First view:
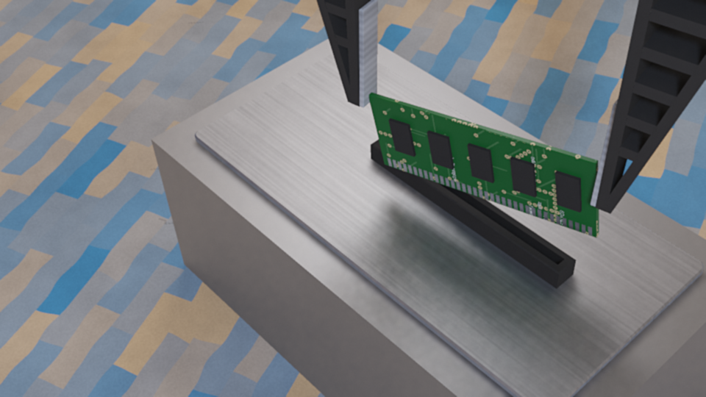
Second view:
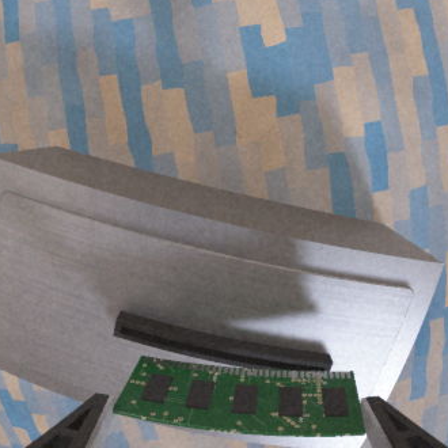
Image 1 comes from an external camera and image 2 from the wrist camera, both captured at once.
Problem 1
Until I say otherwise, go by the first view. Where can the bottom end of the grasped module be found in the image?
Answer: [484, 197]
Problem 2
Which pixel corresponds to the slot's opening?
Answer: [466, 197]
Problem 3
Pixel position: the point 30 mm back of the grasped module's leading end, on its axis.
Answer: [475, 125]
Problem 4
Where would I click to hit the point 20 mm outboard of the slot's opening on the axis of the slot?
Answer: [469, 151]
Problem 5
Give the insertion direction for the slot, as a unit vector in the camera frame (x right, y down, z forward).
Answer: [0.04, 0.70, 0.71]
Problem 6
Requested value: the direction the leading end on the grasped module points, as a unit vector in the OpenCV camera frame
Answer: [0.19, 0.68, 0.70]
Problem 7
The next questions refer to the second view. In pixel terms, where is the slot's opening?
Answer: [224, 355]
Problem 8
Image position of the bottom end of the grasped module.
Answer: [246, 369]
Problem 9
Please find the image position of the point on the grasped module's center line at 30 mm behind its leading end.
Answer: [236, 431]
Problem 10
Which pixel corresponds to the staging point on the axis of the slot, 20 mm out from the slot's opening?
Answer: [223, 388]
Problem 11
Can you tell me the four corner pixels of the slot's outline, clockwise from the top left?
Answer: [121, 326], [325, 367], [322, 374], [120, 333]
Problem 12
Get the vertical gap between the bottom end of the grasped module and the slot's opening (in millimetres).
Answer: 6.0 mm
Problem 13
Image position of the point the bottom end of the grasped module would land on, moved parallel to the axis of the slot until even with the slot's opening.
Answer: [245, 360]
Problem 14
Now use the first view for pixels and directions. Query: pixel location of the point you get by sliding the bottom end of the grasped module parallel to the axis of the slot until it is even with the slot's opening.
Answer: [483, 210]
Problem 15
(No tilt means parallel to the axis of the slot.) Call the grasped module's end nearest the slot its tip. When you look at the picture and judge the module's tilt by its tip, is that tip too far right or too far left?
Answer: The tip is too far right.
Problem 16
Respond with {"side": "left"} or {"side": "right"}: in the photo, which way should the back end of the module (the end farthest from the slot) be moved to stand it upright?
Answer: {"side": "right"}
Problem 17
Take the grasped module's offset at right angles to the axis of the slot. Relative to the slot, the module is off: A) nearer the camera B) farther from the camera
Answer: A
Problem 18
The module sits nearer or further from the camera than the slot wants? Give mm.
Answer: Nearer, 5.4 mm.
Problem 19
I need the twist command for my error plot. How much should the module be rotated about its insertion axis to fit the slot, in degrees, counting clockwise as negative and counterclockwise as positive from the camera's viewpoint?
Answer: -12°
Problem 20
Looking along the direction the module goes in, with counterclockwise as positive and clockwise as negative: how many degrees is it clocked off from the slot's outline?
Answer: 12°
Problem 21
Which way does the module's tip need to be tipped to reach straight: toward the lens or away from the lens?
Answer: Toward the lens, by 2°.
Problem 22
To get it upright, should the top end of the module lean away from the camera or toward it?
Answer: away
